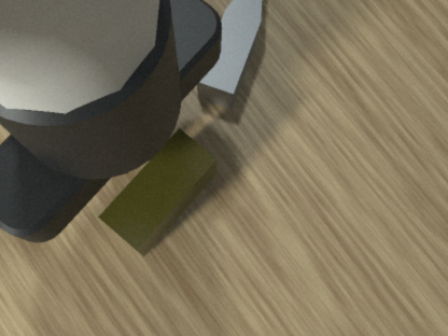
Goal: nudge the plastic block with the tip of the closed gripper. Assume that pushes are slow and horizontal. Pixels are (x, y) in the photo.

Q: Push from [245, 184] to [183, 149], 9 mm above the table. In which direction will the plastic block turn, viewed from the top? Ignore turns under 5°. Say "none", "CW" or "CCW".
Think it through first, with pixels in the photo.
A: In the photo, it goes mostly left.
The center of mass is at [161, 194].
The push's line passes above the center of mass.
Pushing left, above the center of mass, turns it counterclockwise.
Answer: CCW
